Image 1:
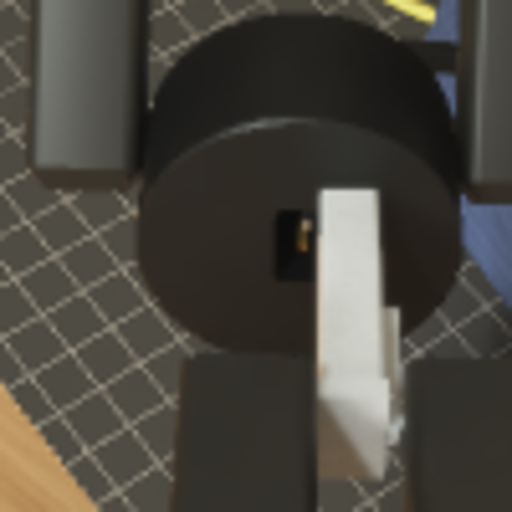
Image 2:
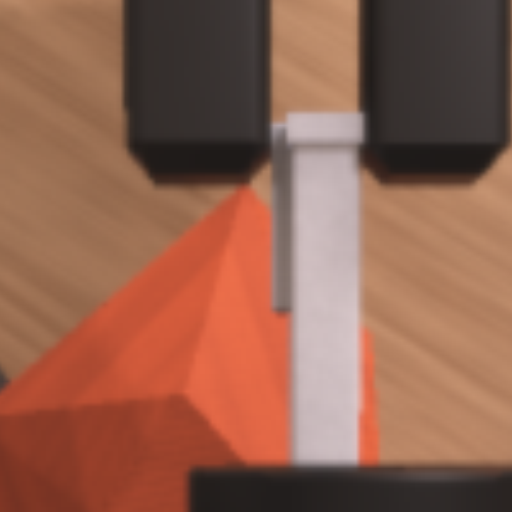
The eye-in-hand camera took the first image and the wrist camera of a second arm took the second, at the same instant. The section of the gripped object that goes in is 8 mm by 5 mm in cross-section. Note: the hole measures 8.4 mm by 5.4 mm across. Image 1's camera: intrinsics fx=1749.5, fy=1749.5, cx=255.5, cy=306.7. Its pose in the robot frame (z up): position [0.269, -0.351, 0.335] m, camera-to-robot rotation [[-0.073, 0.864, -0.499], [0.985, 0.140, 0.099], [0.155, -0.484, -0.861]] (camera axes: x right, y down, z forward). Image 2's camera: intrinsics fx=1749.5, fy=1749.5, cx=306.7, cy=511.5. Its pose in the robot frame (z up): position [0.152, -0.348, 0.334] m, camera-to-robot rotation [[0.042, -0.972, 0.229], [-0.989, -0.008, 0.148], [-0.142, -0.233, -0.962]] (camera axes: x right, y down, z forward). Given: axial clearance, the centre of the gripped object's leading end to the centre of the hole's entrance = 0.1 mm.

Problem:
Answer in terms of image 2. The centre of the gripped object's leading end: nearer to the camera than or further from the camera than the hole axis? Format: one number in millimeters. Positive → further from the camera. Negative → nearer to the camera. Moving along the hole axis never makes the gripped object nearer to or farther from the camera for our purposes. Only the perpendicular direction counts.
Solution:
-3.3
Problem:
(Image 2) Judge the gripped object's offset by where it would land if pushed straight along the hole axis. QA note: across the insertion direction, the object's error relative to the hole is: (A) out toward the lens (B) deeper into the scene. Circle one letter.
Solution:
A
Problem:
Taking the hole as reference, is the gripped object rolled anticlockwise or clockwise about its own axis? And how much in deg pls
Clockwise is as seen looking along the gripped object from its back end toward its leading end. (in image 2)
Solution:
1° anticlockwise
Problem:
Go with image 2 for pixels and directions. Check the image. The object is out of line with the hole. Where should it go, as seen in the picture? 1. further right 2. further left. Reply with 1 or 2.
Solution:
1
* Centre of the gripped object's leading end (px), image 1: (347, 222)
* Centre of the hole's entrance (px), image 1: (304, 247)
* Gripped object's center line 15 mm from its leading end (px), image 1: (349, 343)
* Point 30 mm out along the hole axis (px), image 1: (302, 507)
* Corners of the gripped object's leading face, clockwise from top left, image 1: (320, 186), (378, 187), (374, 256), (318, 256)
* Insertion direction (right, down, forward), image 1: [0.03, -0.69, 0.72]
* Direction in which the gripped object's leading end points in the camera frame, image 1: [0.03, -0.69, 0.72]
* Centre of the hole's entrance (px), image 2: (370, 467)
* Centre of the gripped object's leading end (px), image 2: (323, 466)
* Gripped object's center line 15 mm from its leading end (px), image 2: (323, 266)
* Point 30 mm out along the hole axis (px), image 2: (371, 73)
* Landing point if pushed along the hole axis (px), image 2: (323, 468)
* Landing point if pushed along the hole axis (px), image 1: (347, 221)
